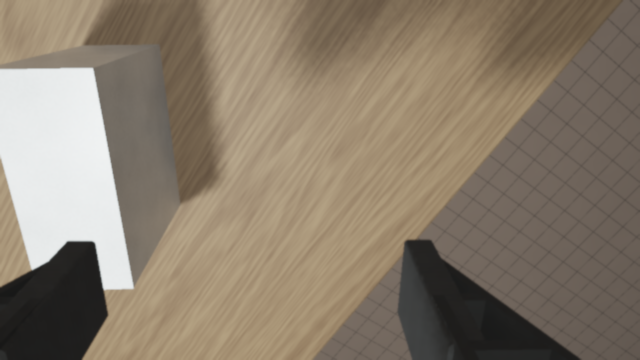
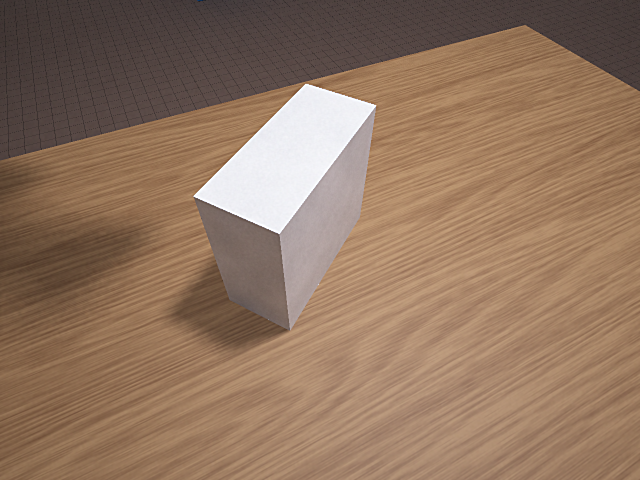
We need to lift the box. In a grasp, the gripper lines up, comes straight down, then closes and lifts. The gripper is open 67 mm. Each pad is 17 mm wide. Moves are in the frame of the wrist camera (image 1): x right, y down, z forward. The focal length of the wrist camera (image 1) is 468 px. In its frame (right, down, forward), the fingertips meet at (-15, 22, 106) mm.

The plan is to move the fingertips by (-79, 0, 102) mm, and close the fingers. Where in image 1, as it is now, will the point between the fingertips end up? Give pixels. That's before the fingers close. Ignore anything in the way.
(109, 231)

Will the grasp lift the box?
Yes
